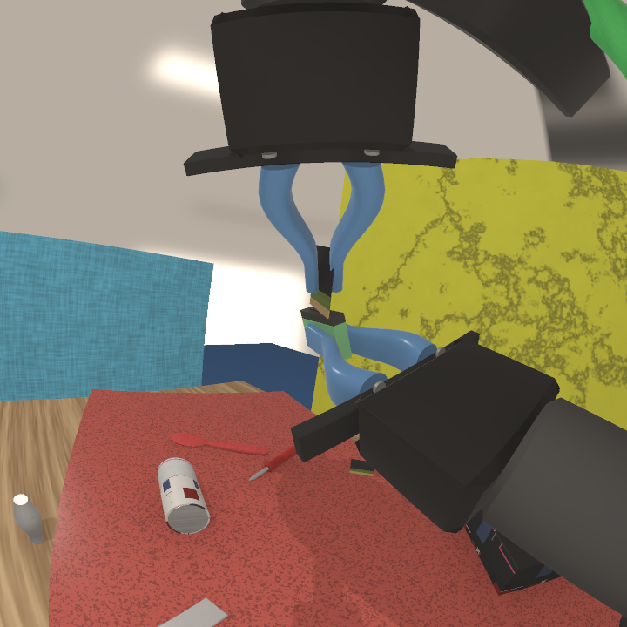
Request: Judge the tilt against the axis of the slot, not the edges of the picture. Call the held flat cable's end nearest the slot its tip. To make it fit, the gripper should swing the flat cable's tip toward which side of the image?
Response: Right

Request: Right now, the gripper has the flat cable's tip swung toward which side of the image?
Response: Left

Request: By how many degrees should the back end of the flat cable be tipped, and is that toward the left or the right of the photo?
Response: 17.7°, toward the left.

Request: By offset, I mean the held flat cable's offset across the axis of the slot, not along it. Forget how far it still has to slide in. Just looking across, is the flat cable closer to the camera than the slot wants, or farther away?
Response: closer

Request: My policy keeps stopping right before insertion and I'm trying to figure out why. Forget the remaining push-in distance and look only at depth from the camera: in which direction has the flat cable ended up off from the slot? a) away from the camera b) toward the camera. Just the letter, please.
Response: b

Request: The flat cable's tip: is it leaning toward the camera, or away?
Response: away

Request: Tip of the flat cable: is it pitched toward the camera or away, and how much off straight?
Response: Away, 2.5°

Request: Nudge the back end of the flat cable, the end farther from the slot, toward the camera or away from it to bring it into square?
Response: Away from it

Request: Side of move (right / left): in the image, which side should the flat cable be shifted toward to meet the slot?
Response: Right

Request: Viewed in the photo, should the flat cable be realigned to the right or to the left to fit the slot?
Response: Right
